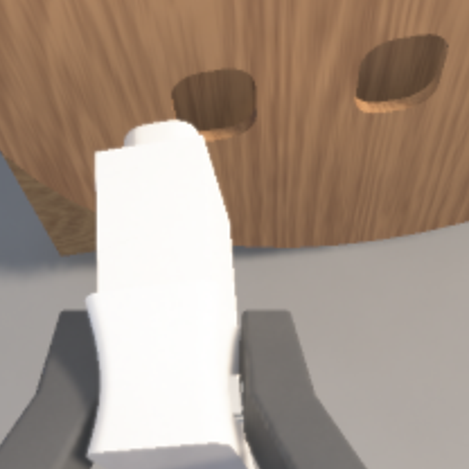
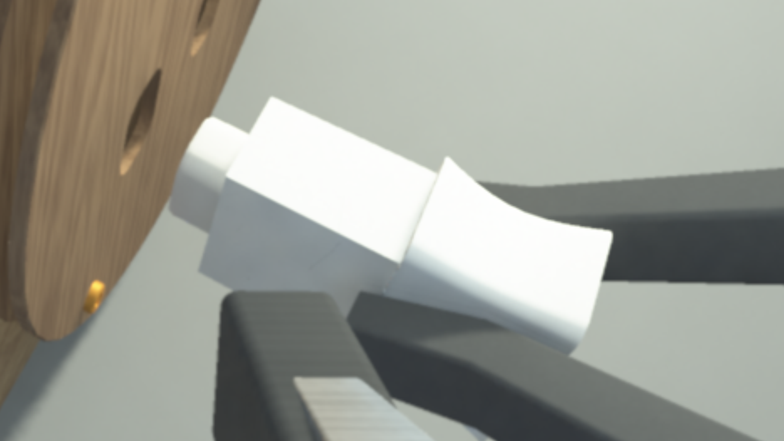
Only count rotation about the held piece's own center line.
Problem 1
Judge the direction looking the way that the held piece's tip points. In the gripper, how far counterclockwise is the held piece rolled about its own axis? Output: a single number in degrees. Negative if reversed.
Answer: 12

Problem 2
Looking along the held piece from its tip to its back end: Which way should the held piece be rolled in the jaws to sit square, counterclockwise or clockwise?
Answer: Counterclockwise

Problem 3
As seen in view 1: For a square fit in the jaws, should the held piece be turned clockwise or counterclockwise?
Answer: Clockwise

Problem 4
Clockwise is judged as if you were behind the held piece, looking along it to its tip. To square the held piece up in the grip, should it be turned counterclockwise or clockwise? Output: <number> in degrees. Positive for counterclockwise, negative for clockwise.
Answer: -12
